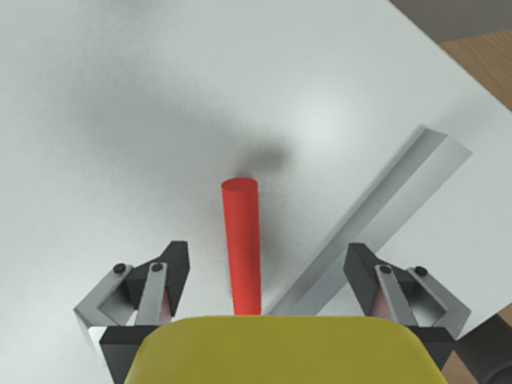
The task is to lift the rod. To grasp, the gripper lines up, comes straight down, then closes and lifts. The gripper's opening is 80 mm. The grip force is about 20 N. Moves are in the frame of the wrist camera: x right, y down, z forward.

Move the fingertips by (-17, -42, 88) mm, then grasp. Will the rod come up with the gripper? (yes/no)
yes
